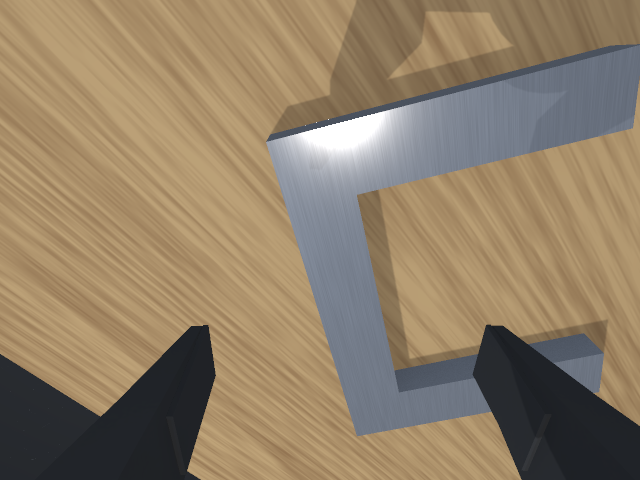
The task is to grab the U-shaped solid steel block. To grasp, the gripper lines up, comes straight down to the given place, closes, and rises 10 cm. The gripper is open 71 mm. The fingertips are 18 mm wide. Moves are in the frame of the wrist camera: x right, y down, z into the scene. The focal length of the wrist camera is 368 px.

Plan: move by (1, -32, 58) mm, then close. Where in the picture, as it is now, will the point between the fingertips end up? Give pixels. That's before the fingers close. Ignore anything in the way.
(340, 233)

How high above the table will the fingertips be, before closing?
7 mm

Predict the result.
It swings in the fingers, since they grip too far from its center of mass.

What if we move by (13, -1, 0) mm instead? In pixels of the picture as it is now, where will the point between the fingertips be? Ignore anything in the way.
(396, 346)

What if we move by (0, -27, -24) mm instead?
(355, 253)

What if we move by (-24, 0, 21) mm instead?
(267, 330)

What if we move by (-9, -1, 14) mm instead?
(314, 333)

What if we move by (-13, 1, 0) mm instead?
(296, 354)

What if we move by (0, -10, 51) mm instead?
(337, 287)
